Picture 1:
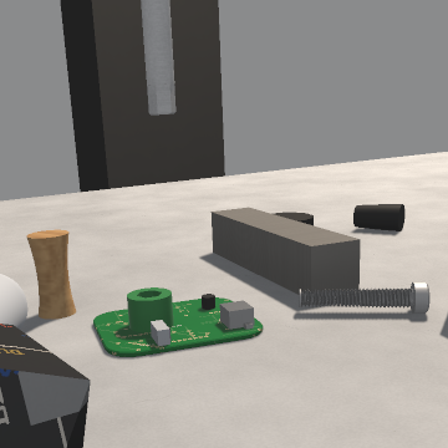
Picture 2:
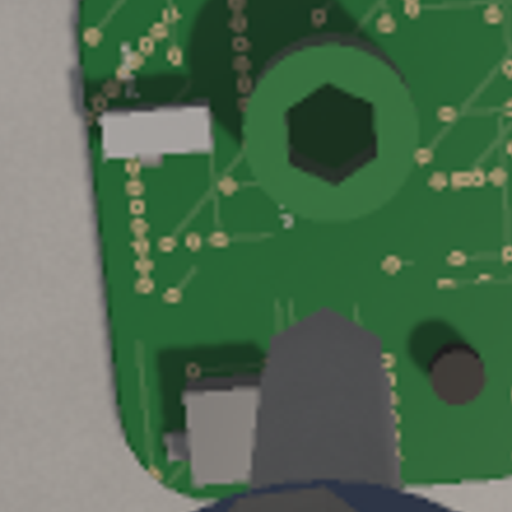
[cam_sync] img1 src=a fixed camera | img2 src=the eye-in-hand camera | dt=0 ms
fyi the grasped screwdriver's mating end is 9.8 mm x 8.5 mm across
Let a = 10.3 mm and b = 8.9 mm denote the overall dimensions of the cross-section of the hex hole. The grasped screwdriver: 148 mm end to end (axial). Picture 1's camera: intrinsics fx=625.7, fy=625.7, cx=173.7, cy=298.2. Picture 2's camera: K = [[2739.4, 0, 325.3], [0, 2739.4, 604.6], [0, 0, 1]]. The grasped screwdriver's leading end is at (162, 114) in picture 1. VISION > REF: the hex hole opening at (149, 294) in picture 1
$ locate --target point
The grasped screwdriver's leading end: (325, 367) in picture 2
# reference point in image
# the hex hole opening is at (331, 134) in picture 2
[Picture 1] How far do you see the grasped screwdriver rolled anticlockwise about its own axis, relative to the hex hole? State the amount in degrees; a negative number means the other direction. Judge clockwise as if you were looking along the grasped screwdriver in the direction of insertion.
-5

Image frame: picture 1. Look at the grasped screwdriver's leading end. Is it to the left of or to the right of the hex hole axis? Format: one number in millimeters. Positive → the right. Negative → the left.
9.7

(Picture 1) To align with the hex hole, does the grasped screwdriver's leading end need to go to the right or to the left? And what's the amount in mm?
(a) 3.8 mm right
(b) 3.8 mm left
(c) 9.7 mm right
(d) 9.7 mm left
d
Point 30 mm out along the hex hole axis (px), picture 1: (143, 217)
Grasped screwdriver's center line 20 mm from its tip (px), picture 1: (158, 54)
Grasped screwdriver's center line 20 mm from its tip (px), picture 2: (325, 426)
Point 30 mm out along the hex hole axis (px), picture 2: (331, 176)
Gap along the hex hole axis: 66.3 mm
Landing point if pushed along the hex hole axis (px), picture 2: (325, 232)
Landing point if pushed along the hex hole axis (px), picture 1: (174, 291)

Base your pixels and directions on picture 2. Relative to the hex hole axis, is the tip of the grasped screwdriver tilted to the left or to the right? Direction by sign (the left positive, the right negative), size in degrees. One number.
0
